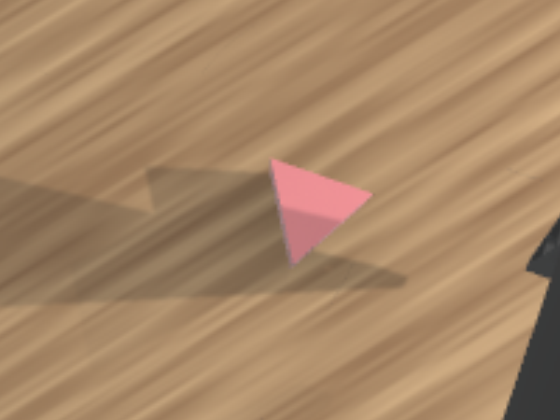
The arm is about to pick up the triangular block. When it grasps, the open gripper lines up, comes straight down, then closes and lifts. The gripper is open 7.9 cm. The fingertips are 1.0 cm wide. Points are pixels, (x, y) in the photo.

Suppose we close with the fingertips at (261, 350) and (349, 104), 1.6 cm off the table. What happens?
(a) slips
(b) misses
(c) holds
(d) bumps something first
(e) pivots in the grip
c
